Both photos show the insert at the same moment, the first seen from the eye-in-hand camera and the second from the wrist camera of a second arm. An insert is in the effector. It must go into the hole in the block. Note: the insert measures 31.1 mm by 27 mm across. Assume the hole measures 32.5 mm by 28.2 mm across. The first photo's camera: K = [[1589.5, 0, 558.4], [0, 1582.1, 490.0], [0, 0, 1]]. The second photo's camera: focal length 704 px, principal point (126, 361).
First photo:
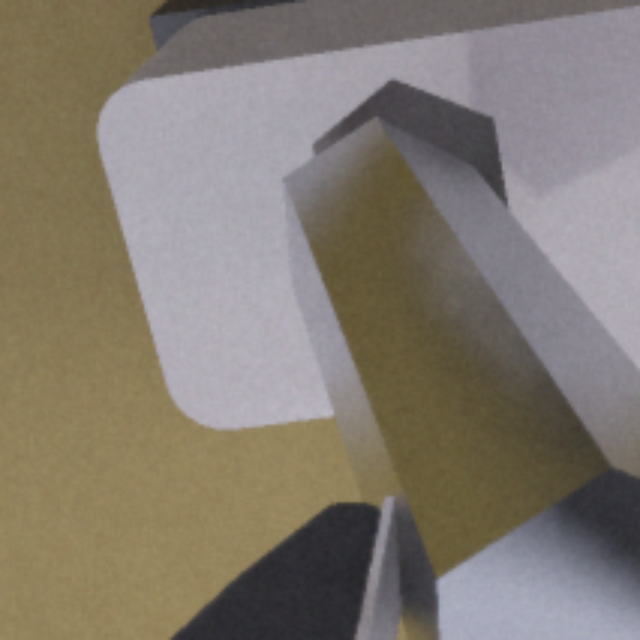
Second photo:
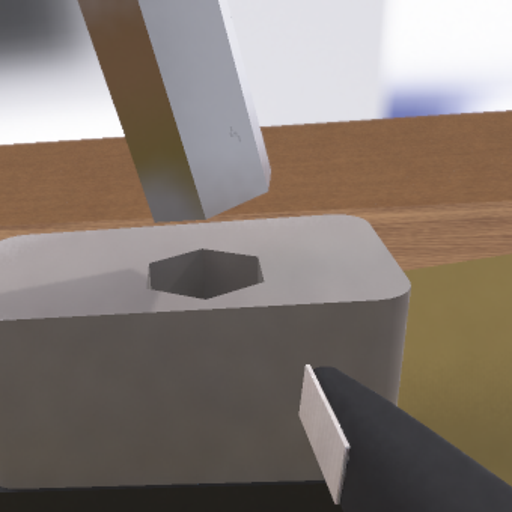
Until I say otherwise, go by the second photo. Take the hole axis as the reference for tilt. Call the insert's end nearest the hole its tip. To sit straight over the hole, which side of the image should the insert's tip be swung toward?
Left
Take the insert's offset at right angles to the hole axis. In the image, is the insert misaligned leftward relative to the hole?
No
